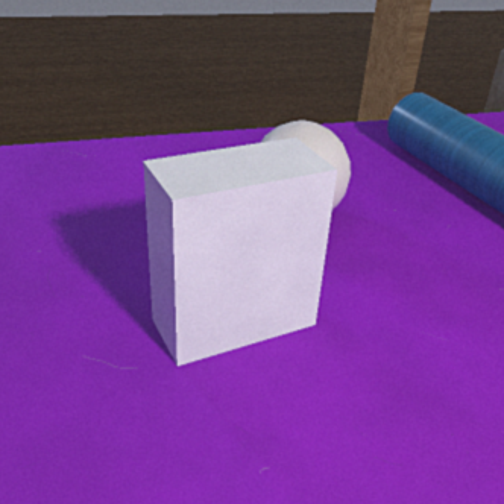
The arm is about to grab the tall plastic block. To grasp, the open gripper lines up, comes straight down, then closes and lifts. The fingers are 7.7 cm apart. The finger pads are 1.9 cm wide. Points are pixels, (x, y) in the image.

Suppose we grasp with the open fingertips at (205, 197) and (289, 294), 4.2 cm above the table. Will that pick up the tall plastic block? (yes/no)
yes
